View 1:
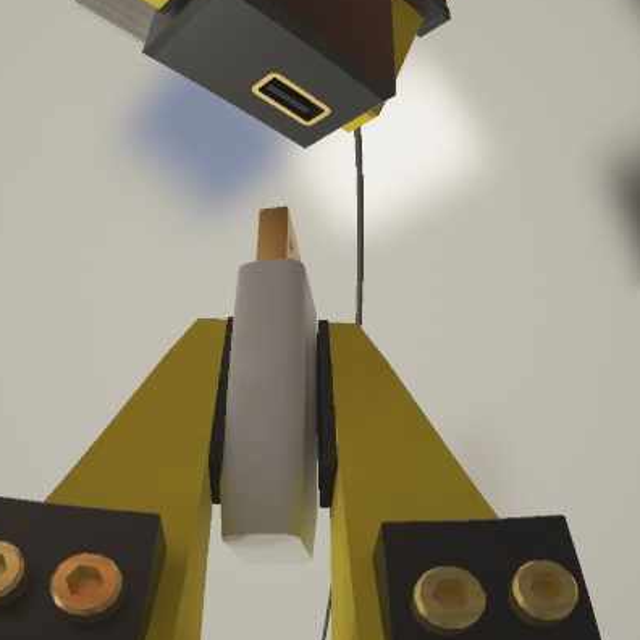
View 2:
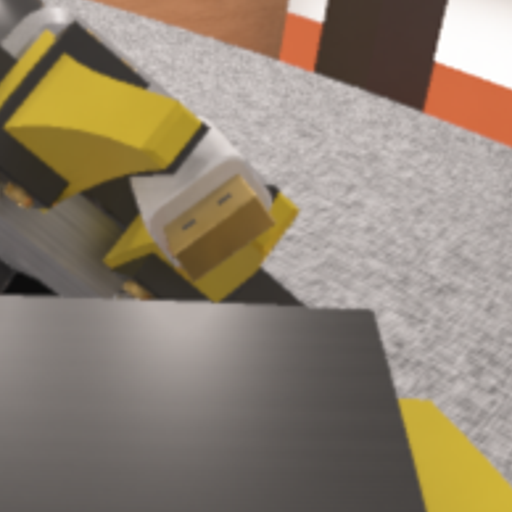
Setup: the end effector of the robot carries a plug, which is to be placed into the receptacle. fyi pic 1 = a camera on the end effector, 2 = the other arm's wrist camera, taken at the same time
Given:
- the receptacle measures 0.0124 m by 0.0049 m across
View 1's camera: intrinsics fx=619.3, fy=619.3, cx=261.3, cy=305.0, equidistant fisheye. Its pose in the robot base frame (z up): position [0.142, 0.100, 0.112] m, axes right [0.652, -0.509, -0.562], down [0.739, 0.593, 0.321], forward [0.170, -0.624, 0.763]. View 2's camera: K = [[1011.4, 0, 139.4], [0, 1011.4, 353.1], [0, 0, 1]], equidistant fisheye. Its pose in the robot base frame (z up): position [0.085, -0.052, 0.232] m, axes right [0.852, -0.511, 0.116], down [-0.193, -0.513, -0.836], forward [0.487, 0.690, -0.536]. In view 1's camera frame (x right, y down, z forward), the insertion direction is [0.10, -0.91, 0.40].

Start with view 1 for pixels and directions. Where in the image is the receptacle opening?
(291, 100)
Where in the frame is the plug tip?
(280, 233)
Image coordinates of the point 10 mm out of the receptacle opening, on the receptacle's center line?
(287, 142)
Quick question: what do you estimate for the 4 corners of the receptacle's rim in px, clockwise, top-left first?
(256, 89), (274, 76), (325, 110), (307, 122)
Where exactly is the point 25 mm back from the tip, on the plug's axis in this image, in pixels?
(276, 367)
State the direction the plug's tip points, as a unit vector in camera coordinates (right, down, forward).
[0.04, -0.79, 0.61]
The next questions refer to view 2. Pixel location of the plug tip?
(224, 239)
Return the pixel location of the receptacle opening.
(219, 387)
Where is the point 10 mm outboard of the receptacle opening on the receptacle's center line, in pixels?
(216, 328)
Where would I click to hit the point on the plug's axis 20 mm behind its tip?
(201, 198)
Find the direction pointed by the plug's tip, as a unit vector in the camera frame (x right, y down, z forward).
[0.08, 0.38, -0.92]
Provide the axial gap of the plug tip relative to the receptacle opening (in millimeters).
27 mm
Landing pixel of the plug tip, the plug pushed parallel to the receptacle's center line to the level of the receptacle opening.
(234, 378)
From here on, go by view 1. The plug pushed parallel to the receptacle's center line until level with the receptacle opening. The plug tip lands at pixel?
(293, 106)
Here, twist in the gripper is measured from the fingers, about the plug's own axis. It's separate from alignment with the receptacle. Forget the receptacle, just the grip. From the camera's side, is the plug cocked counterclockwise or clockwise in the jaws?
counterclockwise
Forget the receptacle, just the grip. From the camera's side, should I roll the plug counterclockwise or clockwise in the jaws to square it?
clockwise
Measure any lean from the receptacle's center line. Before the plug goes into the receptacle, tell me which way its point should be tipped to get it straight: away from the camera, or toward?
Toward
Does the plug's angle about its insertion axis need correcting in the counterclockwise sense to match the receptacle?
Yes.
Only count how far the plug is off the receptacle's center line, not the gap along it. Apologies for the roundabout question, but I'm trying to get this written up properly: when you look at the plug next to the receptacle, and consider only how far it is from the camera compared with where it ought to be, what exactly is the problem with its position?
It's too far from the camera
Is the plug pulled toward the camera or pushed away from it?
pushed
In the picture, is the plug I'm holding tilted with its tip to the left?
Yes
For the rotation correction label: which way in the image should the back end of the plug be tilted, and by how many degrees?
Left, 3°
